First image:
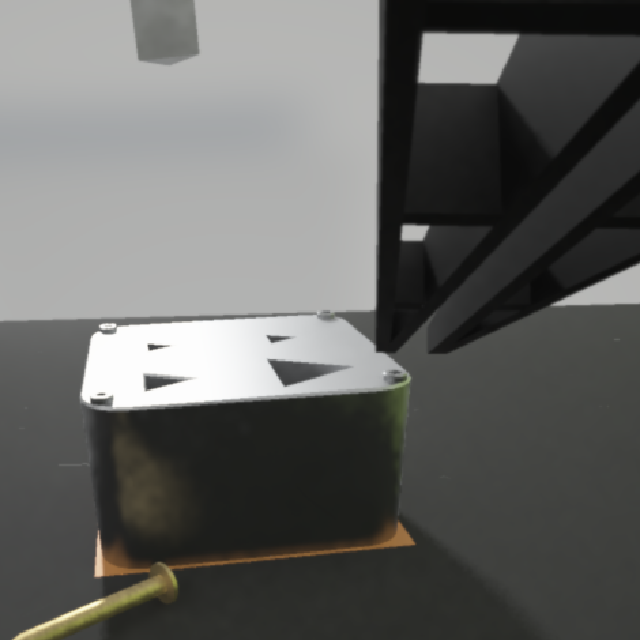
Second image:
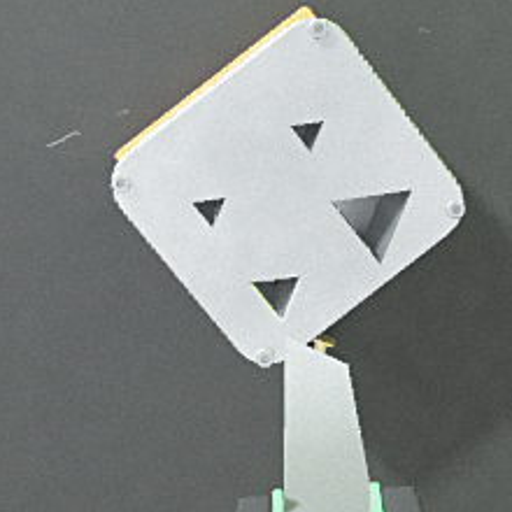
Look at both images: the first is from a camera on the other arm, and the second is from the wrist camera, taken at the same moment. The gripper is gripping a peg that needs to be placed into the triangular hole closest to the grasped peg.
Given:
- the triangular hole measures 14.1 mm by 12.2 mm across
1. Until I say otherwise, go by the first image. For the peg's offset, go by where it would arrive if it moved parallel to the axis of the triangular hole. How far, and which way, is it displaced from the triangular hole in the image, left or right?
6.8 mm right
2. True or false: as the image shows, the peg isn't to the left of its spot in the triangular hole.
True
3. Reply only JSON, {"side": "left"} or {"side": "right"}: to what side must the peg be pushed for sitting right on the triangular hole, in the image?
{"side": "left"}
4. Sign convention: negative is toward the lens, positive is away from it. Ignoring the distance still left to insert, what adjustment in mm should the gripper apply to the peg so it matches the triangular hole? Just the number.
-7.2
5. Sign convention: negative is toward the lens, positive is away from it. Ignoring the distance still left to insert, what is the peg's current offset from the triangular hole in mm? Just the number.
7.2
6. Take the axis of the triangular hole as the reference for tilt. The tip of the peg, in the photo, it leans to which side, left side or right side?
right
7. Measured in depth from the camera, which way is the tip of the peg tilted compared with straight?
Toward the camera
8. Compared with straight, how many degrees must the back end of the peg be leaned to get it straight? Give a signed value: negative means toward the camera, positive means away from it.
-3°
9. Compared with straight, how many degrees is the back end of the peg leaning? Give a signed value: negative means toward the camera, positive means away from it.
+3°
